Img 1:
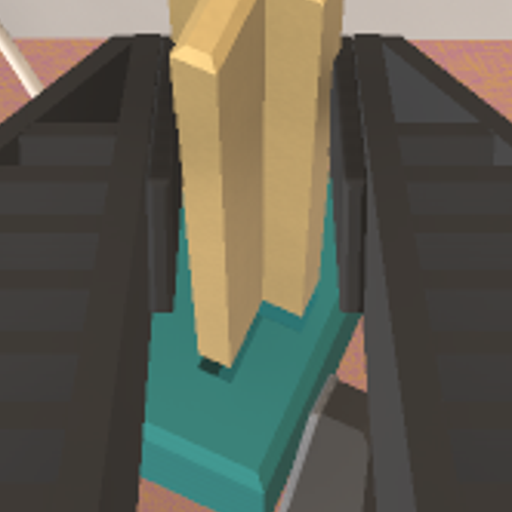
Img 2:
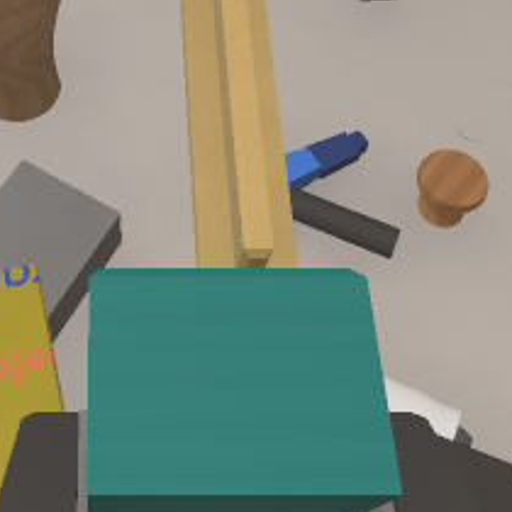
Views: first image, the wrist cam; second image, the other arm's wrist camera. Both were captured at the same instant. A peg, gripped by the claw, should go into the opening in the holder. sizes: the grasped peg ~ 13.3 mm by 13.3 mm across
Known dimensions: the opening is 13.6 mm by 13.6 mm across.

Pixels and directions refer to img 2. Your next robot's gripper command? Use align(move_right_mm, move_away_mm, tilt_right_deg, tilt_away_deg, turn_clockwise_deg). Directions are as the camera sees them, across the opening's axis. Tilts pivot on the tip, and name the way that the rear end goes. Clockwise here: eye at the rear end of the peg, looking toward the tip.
align(0.0, -0.1, 0, 0, 0)
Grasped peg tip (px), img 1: [239, 310]
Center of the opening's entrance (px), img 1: [240, 322]
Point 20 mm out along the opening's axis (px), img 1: [238, 265]
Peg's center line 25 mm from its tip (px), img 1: [237, 234]
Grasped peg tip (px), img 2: [252, 273]
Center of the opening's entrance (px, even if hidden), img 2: [255, 305]
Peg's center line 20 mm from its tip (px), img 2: [239, 136]
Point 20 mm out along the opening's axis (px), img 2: [242, 162]
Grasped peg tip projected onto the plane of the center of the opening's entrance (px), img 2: [255, 305]
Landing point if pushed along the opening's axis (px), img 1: [240, 321]
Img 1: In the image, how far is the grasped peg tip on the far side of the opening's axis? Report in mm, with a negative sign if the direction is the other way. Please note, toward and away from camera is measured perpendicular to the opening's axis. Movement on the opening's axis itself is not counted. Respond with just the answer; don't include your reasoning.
0
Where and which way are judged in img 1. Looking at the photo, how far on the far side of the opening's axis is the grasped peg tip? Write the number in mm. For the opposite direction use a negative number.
0
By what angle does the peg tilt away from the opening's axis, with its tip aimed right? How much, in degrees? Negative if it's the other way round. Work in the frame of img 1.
0
